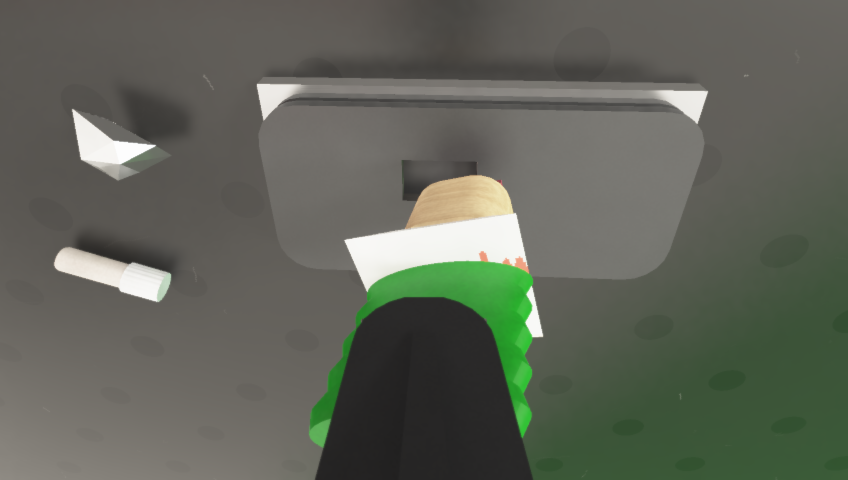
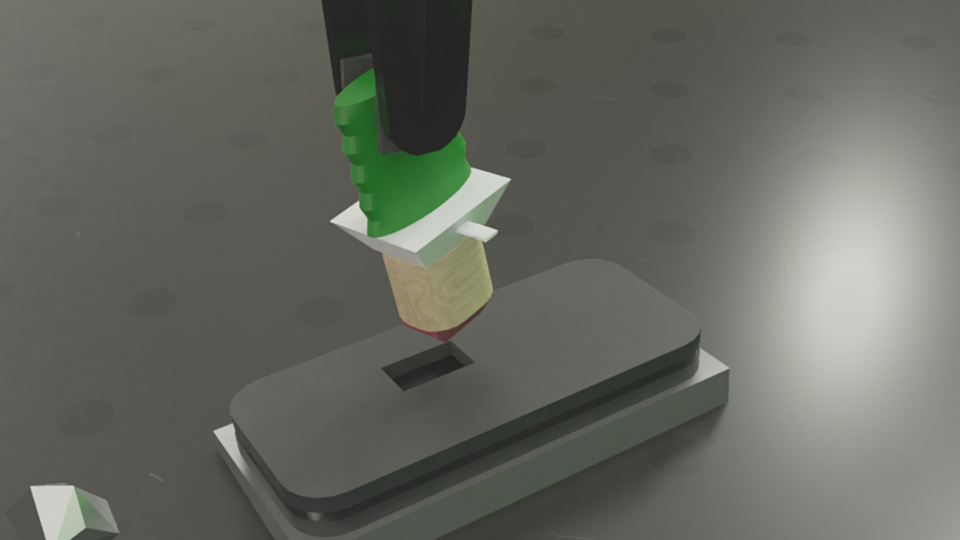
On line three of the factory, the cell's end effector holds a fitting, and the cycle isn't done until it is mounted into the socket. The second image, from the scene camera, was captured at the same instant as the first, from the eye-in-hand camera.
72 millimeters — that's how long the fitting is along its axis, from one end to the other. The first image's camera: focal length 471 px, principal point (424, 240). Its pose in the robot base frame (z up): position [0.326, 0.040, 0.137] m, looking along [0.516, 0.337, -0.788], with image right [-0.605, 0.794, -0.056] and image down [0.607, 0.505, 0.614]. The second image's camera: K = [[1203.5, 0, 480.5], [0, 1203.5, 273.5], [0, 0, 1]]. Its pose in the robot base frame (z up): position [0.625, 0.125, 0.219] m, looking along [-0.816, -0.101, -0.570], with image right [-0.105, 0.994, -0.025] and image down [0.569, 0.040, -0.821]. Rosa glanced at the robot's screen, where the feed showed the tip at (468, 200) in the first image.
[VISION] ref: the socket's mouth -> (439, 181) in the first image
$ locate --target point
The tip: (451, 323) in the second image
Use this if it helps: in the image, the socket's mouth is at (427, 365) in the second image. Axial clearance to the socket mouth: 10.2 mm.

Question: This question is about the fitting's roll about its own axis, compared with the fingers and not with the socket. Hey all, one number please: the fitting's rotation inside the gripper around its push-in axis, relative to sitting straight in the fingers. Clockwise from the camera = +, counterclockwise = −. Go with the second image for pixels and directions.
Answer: -17°
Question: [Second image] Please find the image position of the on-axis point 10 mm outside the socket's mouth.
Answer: (424, 333)
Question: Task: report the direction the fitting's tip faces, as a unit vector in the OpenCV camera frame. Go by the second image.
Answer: [0.19, 0.80, 0.57]
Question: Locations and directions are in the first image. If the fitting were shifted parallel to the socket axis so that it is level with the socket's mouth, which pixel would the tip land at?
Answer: (467, 183)
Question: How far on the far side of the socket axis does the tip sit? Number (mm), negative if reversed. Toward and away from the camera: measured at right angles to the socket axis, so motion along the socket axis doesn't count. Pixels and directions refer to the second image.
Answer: 3.3
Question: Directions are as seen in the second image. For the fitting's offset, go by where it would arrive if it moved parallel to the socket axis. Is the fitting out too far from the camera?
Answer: Yes
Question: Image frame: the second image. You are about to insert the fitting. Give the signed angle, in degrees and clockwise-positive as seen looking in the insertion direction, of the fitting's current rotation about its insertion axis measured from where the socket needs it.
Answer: -17°
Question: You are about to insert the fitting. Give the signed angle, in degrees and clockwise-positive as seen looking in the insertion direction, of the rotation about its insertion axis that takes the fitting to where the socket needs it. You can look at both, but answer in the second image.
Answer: +17°
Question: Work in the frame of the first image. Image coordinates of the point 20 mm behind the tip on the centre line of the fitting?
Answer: (457, 240)
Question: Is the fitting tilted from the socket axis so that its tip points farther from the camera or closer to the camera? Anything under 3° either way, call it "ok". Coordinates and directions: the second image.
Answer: Farther
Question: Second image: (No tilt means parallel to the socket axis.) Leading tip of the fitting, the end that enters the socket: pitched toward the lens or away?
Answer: Away
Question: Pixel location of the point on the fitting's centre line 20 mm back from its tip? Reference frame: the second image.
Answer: (436, 260)
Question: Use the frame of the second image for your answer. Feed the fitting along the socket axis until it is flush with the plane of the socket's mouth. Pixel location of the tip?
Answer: (455, 355)
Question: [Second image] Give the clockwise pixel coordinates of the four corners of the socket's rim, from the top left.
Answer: (380, 368), (450, 340), (475, 362), (403, 391)
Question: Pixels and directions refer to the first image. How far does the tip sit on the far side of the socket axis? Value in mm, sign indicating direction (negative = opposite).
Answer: 0.5
